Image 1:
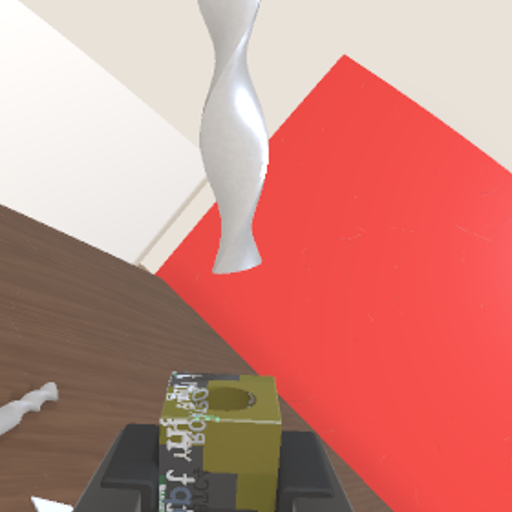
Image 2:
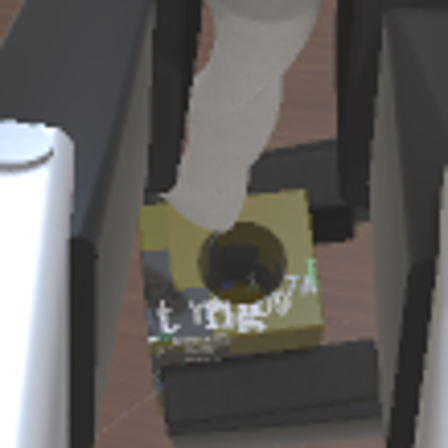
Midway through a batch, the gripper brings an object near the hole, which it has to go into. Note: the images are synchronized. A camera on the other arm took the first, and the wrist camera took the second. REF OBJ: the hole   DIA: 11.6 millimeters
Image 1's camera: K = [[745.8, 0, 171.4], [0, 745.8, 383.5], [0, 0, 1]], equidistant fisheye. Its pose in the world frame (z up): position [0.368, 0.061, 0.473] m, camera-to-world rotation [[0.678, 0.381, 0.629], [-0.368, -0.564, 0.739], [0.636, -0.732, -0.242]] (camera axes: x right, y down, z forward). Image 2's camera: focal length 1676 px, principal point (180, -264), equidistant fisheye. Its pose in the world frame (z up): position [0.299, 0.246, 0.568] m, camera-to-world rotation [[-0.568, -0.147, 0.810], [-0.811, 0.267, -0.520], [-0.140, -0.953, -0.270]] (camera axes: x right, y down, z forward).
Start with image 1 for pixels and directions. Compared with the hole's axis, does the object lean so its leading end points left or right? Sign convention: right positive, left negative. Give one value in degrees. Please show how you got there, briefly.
Leading end at (237, 266)
30 mm back along its center line: (232, 85)
If it were straight, that would be at (243, 85)
The difference has a component of 11.2 px left
At about 6.3 px/mm, that's 11.2 / 6.3 = 1.8 mm
Its rear end leans asin(1.8 / 30) = 3° that way, so its leading end points right
=> 3

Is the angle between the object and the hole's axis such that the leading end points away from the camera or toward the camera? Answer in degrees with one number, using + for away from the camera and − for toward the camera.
5

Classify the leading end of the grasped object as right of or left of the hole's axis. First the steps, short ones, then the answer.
Leading end at (237, 266), hole at (222, 398)
Gap along the axis ≈ 21.4 mm
Pushed straight in, it lands at (232, 387)
Its miss has a component of 8.6 px right
Scale that way ≈ 5.84 px/mm
Offset = 8.6 / 5.84 = 1.5 mm
=> right

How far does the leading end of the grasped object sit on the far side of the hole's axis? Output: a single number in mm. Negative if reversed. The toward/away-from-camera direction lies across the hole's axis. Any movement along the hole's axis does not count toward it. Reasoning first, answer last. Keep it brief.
Image 1: leading end at (237, 266), hole at (222, 398)
Image 2: leading end at (194, 199), hole at (242, 262)
Let g be the gap along the axis, d the offset away from image 1's camera, and s the offset to the right in image 1
s ≈ 1.5 mm
In image 1 it looks 22.1 mm out along the axis: 0.94 g + 0.35 d = 22.1
In image 2 it looks -6.0 mm across the axis (right is positive): -0.99 d - 0.15 s = -6.0
Solving: g = 21.3 mm, d = 5.8 mm
=> 5.8
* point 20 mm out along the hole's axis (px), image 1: (227, 280)
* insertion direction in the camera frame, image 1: [-0.02, 0.94, 0.34]
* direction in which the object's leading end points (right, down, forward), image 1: [0.05, 0.91, 0.42]
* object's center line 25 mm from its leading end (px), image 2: (216, 128)
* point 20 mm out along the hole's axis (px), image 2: (245, 210)
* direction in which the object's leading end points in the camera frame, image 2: [-0.08, 0.55, 0.83]
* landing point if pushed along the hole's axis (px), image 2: (196, 256)
